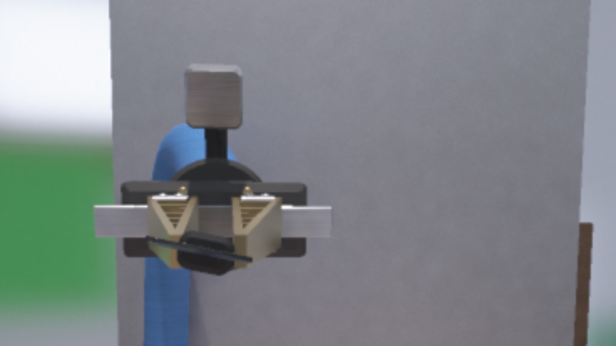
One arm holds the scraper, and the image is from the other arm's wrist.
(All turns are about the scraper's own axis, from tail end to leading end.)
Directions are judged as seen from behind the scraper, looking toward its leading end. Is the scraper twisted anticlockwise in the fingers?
yes
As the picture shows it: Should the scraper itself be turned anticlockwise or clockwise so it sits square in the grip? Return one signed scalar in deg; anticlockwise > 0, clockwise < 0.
+12
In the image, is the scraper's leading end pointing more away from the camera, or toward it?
toward
